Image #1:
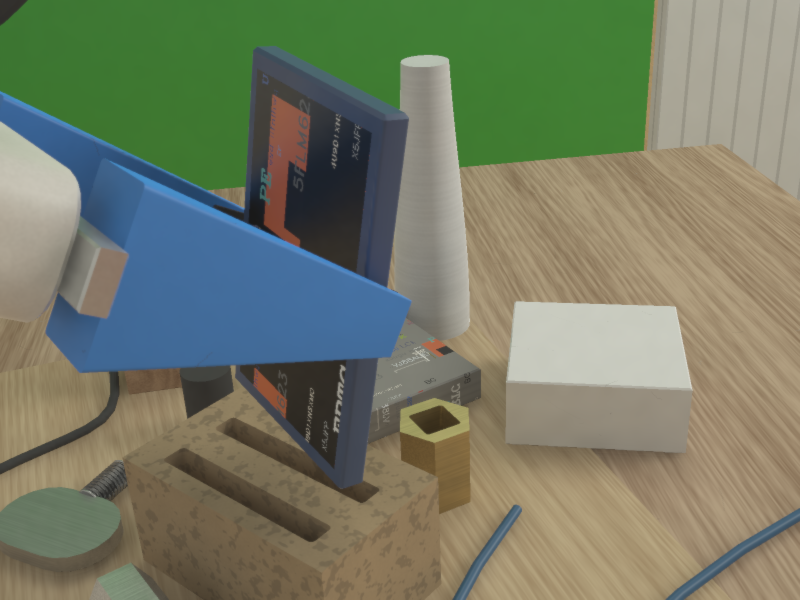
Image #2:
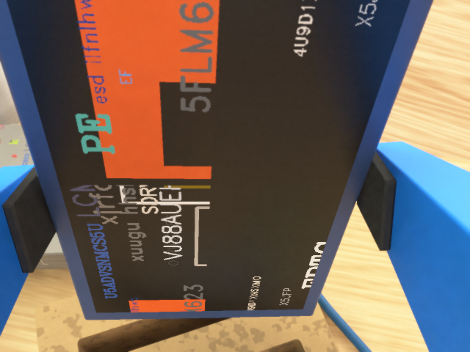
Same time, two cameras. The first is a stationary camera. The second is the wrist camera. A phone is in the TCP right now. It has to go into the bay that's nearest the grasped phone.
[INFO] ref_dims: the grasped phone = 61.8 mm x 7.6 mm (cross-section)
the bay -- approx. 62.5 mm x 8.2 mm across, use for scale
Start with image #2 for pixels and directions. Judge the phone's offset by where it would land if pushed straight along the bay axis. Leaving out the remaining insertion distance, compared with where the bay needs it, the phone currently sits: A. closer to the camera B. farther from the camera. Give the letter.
A
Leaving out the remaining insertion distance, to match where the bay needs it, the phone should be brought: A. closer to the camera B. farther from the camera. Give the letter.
B
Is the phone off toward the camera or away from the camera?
toward the camera
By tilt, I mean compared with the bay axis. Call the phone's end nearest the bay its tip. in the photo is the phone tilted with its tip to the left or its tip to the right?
left
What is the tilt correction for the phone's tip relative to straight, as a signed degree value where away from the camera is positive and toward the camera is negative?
+7°
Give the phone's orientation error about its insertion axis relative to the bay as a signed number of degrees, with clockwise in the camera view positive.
16°
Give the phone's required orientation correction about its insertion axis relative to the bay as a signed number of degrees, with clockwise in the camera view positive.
-16°
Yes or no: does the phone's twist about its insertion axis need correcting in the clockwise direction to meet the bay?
No
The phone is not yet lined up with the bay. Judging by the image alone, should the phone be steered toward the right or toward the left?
Toward the left
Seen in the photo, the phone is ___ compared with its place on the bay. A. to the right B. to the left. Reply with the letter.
A
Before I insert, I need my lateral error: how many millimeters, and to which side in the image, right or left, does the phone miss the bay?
5.9 mm, right
